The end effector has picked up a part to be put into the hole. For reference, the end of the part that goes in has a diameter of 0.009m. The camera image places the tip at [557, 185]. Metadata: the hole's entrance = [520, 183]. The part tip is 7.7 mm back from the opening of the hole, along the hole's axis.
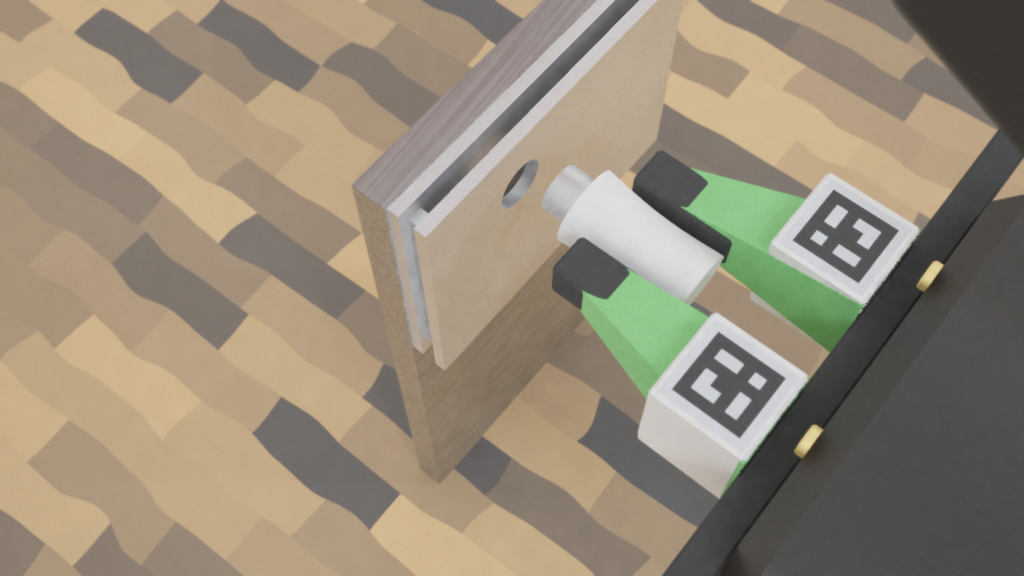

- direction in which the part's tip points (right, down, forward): [-0.77, -0.61, 0.21]
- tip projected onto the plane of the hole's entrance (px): [522, 161]
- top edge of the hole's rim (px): [536, 159]
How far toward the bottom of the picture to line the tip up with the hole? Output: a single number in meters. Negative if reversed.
0.003
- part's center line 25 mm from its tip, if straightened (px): [676, 266]
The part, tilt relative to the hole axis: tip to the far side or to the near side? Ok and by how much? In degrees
near side, 5°
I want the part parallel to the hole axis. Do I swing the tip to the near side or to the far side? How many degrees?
far side, 5°
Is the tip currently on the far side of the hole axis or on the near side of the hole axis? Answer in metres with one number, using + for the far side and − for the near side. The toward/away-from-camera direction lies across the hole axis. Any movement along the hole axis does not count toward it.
-0.006
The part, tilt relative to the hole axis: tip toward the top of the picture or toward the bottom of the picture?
up
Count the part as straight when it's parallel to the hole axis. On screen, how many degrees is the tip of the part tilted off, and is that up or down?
3°, up
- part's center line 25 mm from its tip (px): [673, 274]
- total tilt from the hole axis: 6°
